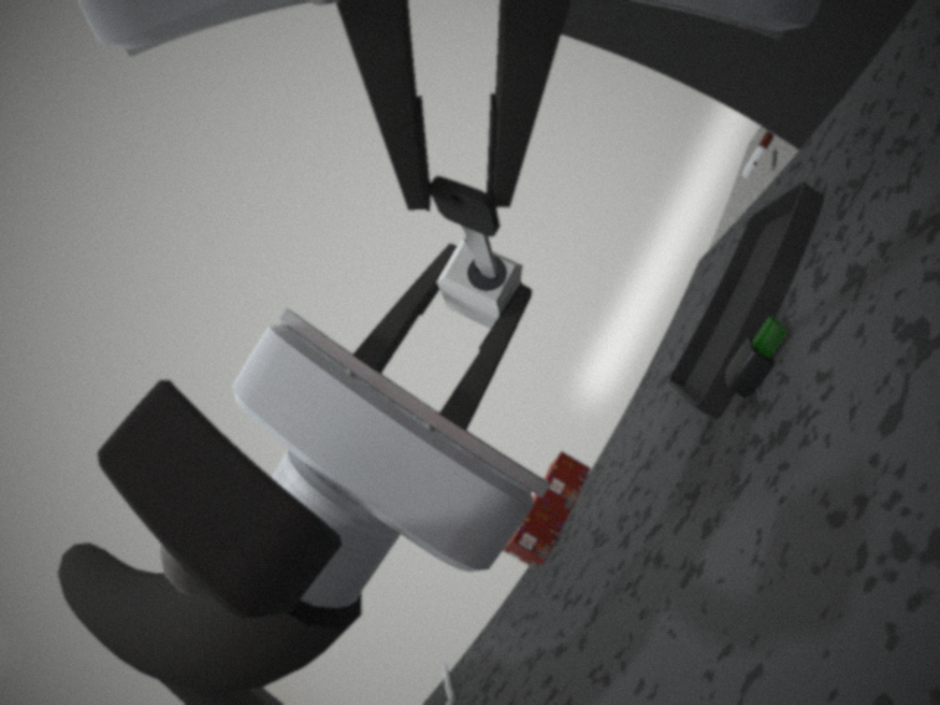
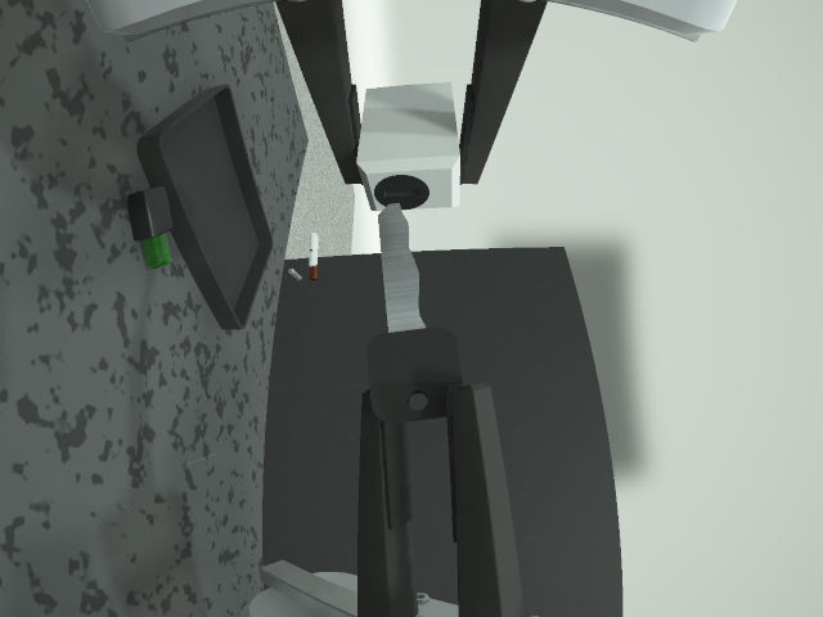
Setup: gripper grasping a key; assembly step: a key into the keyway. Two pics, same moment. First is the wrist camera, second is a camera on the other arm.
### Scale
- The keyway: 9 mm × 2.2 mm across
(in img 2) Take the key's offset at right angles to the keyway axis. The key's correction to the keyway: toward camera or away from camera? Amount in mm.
Away from camera, 2.3 mm.
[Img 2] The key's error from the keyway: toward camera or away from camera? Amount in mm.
Toward camera, 2.3 mm.
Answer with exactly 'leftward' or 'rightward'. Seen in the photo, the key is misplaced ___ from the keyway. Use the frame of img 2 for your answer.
leftward
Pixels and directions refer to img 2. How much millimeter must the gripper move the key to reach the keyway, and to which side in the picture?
1.8 mm to the right
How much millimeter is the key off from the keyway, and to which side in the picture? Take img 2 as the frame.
1.8 mm to the left
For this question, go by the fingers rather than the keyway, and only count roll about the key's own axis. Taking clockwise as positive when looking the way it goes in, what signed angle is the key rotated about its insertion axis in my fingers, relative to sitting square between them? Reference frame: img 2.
32°
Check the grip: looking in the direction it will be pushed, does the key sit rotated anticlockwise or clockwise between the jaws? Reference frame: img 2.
It sits rotated clockwise between the jaws.
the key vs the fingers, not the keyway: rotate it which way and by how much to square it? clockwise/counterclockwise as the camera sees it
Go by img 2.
counterclockwise, 32°
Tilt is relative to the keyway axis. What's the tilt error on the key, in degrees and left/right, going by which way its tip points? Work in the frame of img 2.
6° left
